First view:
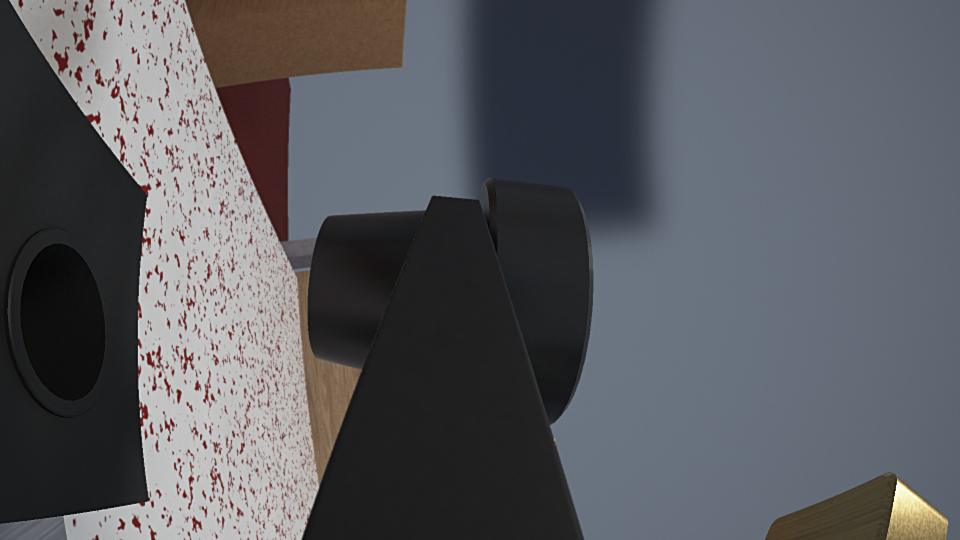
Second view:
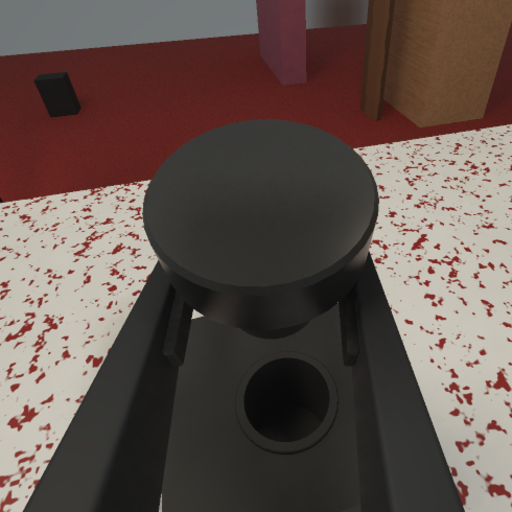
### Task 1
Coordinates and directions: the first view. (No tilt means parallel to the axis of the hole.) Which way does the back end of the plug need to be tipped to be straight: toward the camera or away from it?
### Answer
The back end needs to be tipped away from the camera.
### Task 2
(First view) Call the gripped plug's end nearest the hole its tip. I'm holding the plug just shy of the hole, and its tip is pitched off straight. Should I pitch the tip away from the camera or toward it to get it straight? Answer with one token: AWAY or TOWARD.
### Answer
TOWARD
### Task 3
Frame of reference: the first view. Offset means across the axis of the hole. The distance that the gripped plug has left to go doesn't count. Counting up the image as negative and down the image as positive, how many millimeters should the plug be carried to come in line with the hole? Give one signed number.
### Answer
+0.9 mm
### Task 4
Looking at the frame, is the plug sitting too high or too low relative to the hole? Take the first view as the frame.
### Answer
Too high
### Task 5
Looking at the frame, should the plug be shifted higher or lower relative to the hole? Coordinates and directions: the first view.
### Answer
Lower
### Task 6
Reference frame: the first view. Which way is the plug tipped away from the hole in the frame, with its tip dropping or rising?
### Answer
rising
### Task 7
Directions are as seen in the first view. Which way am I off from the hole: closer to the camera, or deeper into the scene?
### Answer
Closer to the camera.
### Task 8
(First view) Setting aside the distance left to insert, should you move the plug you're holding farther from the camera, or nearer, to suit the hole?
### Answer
Farther
